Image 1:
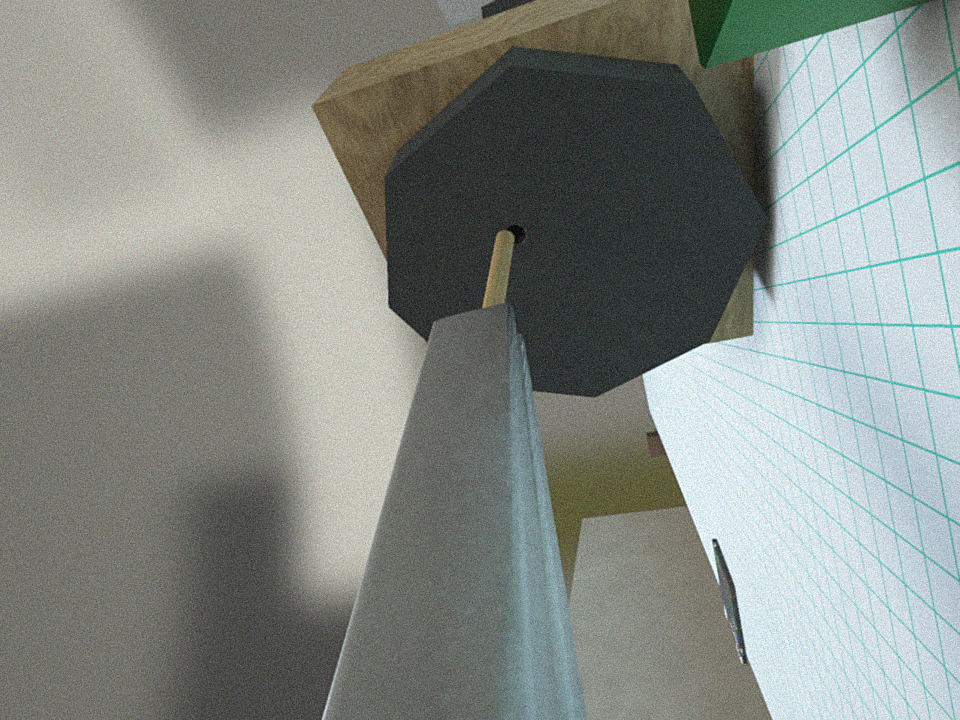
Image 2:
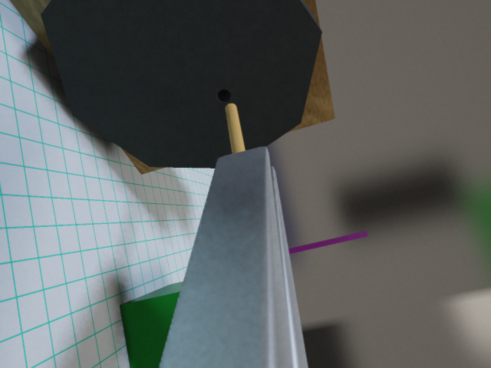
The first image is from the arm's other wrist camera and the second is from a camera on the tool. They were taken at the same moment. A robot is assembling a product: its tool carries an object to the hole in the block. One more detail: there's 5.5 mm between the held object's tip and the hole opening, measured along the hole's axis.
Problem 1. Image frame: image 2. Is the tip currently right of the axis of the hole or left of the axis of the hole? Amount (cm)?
0.2 cm right
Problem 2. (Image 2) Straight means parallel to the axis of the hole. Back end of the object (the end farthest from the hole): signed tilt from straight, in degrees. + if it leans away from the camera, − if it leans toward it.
-3°
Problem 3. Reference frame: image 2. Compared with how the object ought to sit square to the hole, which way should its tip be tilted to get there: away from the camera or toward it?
Toward it
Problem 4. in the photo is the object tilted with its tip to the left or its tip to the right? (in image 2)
left
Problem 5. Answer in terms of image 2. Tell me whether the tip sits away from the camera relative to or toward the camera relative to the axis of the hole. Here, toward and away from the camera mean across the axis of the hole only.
Away
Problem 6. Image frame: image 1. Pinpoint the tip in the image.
(505, 238)
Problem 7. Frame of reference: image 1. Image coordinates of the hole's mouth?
(514, 235)
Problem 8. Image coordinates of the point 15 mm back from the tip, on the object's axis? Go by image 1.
(499, 273)
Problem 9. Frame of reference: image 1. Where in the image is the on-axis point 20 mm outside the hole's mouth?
(513, 278)
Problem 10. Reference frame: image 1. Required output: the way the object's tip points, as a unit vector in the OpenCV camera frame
[0.12, -0.69, 0.71]
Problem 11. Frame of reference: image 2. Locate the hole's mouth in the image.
(224, 96)
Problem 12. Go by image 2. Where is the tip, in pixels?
(230, 108)
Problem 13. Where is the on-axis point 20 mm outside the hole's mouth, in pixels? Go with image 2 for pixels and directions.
(225, 126)
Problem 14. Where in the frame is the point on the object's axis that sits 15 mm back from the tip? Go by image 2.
(234, 130)
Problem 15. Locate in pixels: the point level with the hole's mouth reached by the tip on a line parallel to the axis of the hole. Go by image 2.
(230, 100)
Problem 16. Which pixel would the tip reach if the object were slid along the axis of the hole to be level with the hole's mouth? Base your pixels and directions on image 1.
(505, 227)
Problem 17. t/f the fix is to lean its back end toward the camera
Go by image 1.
true
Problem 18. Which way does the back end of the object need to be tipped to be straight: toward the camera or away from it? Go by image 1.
The back end needs to be tipped toward the camera.
